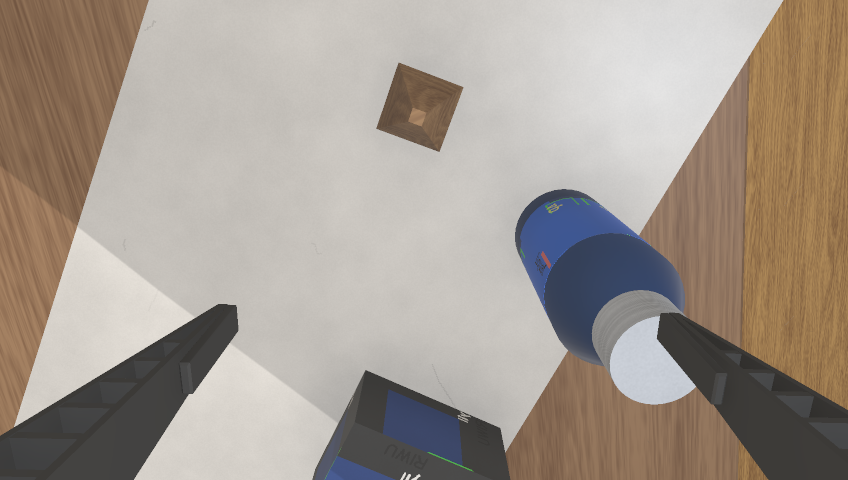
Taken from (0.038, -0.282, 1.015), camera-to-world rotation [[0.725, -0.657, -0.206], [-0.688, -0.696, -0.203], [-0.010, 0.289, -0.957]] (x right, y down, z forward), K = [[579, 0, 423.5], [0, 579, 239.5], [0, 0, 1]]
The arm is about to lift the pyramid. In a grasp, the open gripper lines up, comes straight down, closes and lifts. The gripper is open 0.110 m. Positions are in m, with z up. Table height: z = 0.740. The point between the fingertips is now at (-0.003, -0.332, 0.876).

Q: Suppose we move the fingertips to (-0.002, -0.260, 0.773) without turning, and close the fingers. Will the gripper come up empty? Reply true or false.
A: false

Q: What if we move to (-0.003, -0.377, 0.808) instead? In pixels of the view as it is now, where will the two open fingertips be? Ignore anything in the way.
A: (381, 324) and (664, 329)

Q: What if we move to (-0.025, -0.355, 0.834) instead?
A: (283, 352) and (601, 358)

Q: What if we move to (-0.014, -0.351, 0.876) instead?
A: (264, 389) and (667, 397)

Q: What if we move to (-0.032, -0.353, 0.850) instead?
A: (254, 386) and (594, 392)
